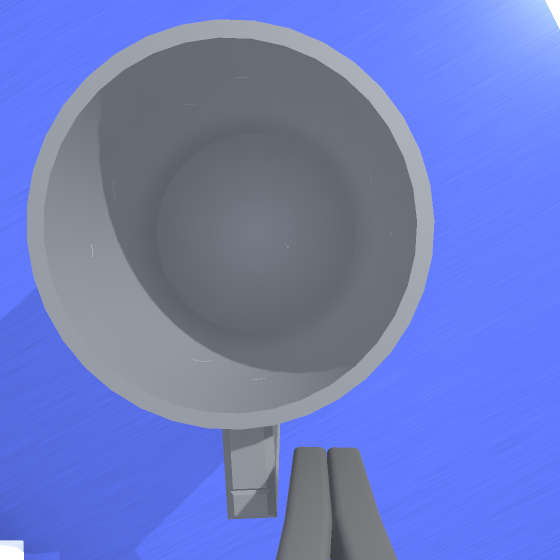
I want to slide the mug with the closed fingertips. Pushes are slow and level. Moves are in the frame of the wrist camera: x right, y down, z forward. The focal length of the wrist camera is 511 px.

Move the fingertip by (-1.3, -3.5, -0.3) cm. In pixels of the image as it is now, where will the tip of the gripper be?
(270, 329)

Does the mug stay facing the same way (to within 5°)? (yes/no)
yes

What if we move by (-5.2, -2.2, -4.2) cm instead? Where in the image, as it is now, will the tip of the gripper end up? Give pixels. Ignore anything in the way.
(14, 433)

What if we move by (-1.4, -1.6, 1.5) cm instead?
(267, 392)
